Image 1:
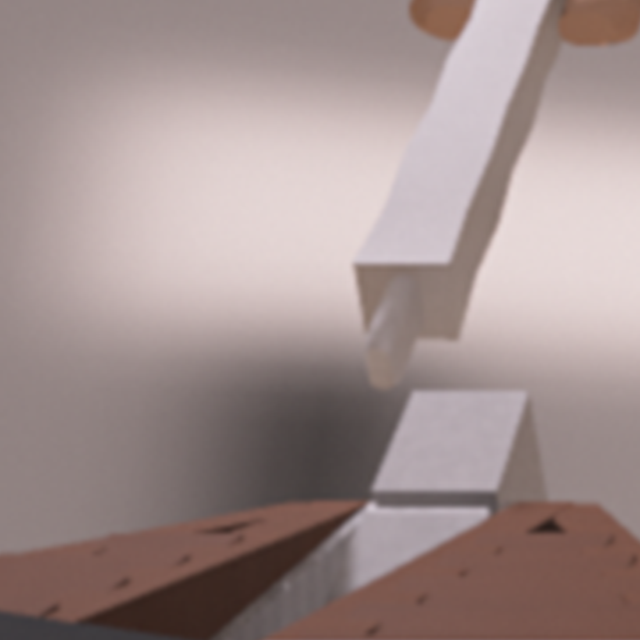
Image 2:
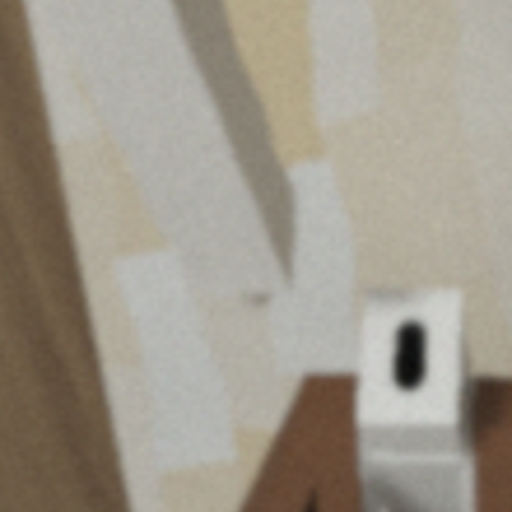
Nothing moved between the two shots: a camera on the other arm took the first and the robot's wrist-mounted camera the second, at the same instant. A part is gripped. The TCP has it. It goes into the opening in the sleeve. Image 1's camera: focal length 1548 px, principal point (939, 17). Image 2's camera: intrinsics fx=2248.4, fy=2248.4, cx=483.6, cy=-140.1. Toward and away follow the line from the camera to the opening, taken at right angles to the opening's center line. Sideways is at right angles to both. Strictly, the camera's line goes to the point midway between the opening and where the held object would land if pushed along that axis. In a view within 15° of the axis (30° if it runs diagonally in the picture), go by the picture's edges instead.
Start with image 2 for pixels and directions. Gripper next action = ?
Roll the part 2 degrees clockwise, as seen from its rear end. Shift the part 8.6 mm to the right and 5.1 mm nearer to the camera. Then push it straight in.
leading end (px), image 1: (379, 368)
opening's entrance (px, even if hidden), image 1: (483, 450)
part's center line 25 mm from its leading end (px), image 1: (464, 159)
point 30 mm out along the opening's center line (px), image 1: (580, 169)
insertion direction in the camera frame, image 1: [0.00, 0.50, -0.87]
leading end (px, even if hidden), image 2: (261, 280)
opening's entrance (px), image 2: (410, 355)
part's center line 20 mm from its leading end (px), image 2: (209, 164)
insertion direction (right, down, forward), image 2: [0.04, 0.51, 0.86]
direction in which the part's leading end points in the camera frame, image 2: [0.08, 0.52, 0.85]
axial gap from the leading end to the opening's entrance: 9.5 mm
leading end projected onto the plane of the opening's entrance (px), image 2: (277, 326)
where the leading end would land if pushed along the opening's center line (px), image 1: (332, 473)
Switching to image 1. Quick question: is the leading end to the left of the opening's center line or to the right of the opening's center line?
left
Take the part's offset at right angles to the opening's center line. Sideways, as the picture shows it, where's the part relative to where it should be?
Too far left
